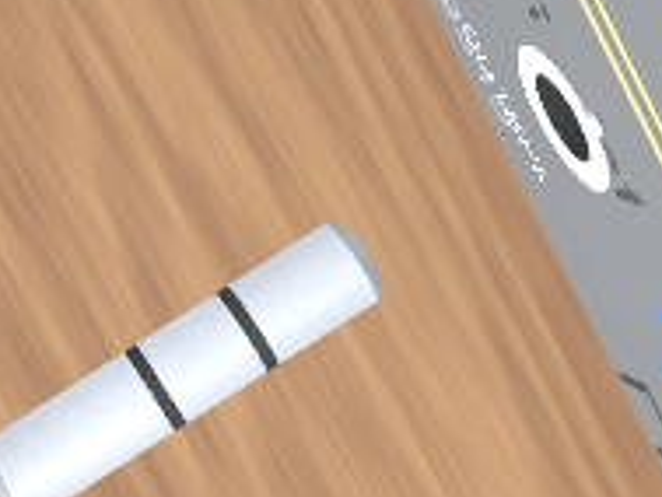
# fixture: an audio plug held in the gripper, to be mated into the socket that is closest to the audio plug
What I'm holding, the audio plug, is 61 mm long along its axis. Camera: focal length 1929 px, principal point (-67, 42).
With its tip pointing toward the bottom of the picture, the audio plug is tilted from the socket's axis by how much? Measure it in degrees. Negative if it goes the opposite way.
-6
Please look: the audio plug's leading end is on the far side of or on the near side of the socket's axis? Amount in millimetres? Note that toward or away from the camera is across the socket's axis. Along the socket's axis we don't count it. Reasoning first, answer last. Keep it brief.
Tip at (362, 254), socket at (562, 117)
Gap along the axis ≈ 16.2 mm
Pushed straight in, it lands at (572, 149)
Its miss has a component of 7.2 px to the far side
Scale that way ≈ 3.91 px/mm
Offset = 7.2 / 3.91 = 1.8 mm
Answer: 1.8 mm to the far side
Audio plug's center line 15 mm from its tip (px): (179, 371)
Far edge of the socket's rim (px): (550, 124)
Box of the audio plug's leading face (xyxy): [344, 227, 381, 282]
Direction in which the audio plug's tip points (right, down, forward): [0.84, -0.54, 0.01]
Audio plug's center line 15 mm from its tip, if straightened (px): (168, 351)
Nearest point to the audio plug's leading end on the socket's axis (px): (350, 223)
